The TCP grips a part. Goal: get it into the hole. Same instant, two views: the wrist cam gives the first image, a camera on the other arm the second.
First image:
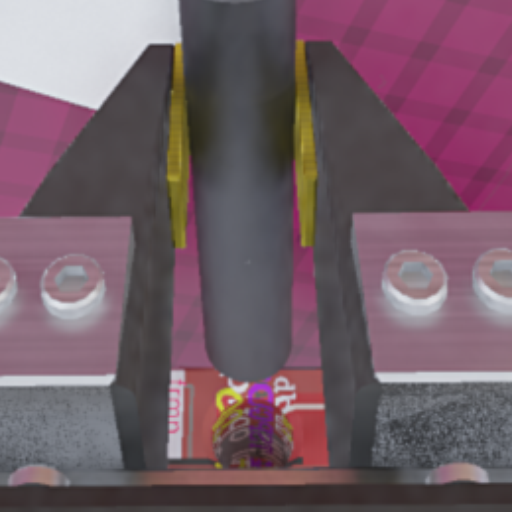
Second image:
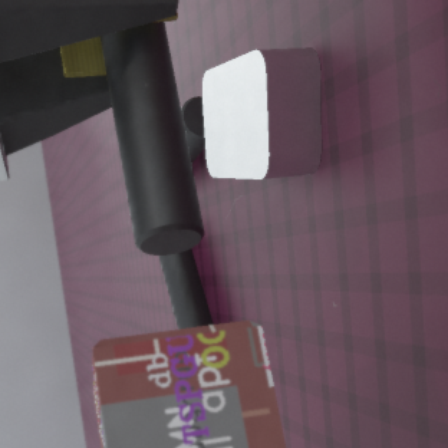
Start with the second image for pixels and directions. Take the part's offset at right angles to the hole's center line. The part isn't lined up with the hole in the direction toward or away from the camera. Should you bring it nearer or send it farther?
Nearer

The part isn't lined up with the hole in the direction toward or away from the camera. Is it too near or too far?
Too far

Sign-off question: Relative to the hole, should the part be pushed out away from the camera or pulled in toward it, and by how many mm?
In toward the camera, 1 mm

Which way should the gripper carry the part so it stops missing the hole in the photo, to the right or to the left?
It should carry it to the left.
